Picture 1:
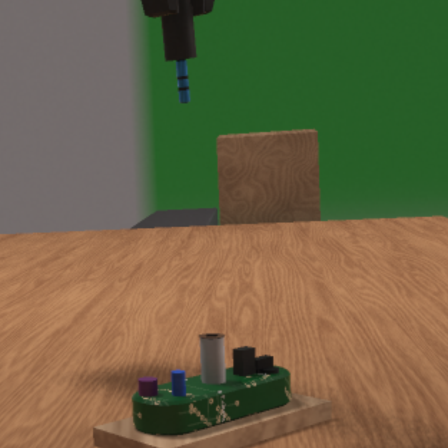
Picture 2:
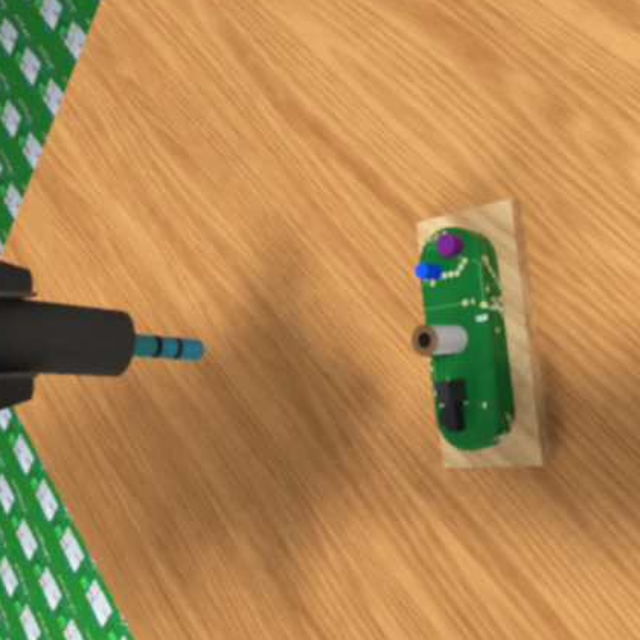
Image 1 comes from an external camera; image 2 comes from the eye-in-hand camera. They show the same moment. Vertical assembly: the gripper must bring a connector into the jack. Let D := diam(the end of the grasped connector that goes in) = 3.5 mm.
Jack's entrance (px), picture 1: (211, 335)
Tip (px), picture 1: (184, 103)
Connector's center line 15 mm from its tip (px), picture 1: (180, 56)
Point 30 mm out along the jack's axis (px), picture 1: (207, 243)
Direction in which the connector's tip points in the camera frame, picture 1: [0.13, 0.97, 0.19]
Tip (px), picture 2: (200, 350)
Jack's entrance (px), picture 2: (424, 340)
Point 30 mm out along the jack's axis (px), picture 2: (347, 343)
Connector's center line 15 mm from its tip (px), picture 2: (111, 343)
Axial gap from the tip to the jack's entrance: 75 mm
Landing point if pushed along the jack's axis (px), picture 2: (450, 339)
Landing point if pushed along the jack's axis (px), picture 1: (194, 332)
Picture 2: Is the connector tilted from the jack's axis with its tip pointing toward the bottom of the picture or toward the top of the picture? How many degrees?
6° down
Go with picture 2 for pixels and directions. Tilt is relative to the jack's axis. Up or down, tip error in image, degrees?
Down 6°
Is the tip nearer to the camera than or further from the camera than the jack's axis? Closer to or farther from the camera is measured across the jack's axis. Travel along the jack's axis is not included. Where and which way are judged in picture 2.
Nearer
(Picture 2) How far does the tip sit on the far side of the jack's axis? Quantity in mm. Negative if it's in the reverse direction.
-8
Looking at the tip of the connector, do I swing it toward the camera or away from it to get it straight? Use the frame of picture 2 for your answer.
Away
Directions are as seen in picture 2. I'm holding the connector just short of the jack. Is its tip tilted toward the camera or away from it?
Toward the camera.
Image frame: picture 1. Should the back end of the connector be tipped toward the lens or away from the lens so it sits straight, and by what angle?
Away from the lens, 7°
